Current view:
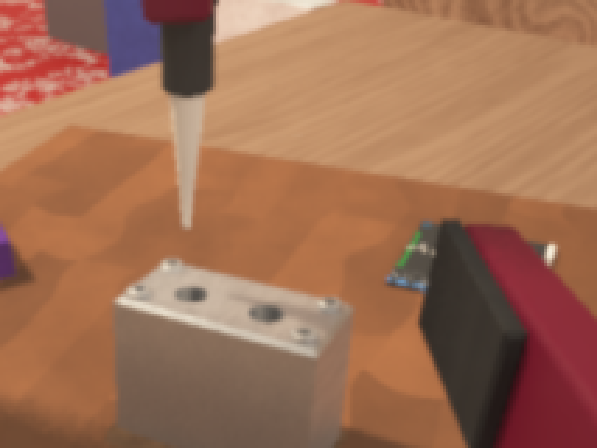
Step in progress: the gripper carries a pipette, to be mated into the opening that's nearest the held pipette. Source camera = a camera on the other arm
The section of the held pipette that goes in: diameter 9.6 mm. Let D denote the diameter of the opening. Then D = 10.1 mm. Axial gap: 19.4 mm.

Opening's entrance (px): (191, 294)
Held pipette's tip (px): (186, 226)
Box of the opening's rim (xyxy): [174, 286, 208, 302]
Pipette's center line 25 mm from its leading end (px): (187, 144)
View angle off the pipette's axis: 61°
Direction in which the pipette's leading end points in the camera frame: [0.01, 0.85, 0.53]
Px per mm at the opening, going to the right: 3.5
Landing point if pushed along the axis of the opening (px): (185, 287)
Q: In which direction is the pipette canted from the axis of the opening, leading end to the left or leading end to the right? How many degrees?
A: 0°
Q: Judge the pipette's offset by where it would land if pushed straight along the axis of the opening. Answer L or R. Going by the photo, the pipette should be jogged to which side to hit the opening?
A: R
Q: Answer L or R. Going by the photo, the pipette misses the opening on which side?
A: L
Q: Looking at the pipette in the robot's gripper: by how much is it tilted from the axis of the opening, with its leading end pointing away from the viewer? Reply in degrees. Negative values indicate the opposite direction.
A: 6
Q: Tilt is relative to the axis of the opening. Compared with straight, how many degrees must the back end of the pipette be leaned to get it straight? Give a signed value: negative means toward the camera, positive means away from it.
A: +6°
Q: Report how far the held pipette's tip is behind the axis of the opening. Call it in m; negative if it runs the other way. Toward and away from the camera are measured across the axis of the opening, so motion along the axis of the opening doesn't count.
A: 0.004
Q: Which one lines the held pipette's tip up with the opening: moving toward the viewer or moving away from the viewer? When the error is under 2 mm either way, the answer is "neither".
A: Toward
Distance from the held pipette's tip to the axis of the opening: 0.005 m
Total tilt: 6°
